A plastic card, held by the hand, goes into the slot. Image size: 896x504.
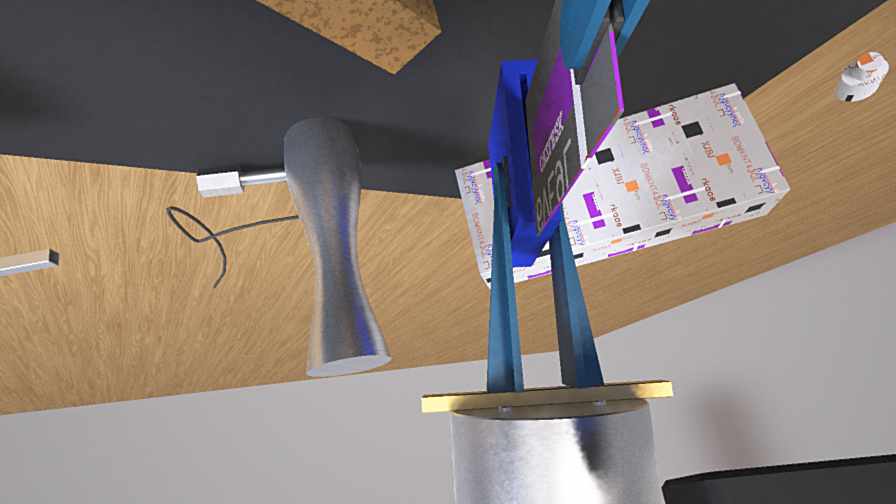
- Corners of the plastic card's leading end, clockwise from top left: (525, 104), (527, 104), (538, 232), (536, 232)
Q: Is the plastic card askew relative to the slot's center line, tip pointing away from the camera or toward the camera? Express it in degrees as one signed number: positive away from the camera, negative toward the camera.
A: 1
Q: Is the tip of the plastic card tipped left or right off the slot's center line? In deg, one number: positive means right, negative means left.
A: -1
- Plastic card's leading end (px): (531, 165)
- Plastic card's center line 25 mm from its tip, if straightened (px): (544, 131)
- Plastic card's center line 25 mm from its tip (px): (545, 133)
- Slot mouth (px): (530, 136)
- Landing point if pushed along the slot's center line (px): (530, 169)
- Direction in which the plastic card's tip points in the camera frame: [-0.01, 0.25, 0.97]
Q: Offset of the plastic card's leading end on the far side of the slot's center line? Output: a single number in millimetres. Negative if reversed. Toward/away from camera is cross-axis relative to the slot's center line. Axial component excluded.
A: -13.0
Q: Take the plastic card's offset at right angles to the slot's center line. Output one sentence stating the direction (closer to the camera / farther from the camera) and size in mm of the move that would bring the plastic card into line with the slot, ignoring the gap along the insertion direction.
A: Move it 13.0 mm farther from the camera.
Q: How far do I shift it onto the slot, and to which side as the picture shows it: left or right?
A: 4.1 mm to the left
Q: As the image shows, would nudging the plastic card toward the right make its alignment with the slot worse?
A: Yes
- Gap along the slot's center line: 2.8 mm
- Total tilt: 2°
